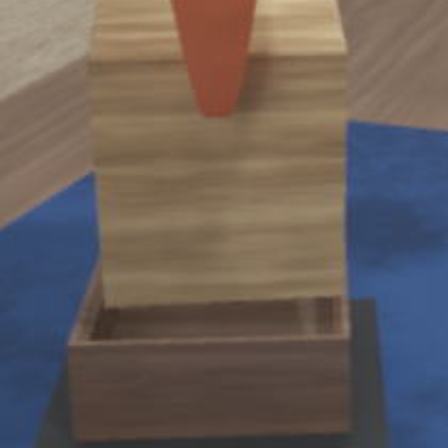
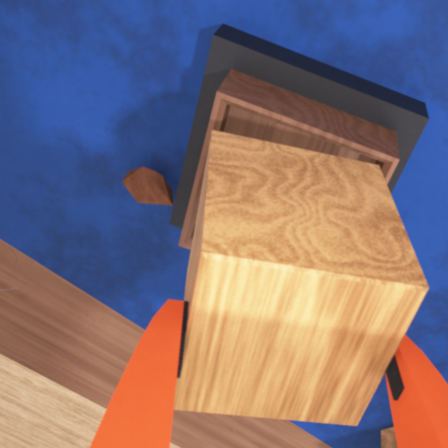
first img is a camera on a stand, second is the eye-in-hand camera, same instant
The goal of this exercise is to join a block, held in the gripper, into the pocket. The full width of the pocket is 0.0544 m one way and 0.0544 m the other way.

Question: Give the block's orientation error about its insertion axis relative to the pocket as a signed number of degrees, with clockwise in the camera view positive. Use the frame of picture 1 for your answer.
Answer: -4°

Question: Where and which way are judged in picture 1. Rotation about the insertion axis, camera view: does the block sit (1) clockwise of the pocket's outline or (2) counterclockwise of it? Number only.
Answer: 2

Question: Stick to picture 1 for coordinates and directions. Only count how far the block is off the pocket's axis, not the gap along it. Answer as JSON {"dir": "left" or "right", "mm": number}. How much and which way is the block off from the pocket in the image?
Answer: {"dir": "right", "mm": 1.5}

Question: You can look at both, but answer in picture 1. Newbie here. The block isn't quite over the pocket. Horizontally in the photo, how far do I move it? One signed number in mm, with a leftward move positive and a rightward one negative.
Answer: +1.5 mm

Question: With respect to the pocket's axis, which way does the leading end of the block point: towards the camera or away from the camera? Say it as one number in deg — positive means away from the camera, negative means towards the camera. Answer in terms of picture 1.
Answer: 11
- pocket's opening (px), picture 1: [218, 282]
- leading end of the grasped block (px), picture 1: [223, 239]
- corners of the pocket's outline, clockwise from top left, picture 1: [118, 241], [330, 236], [333, 330], [86, 337]
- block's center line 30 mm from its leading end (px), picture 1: [220, 129]
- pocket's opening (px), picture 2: [281, 205]
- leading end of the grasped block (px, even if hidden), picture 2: [278, 218]
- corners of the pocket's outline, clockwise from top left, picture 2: [225, 106], [384, 165], [326, 286], [189, 241]
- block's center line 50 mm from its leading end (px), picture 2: [288, 321]
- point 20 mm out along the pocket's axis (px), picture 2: [273, 236]
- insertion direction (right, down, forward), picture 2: [0.08, -0.60, 0.79]
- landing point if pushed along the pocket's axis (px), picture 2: [282, 202]
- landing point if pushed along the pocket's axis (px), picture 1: [225, 282]
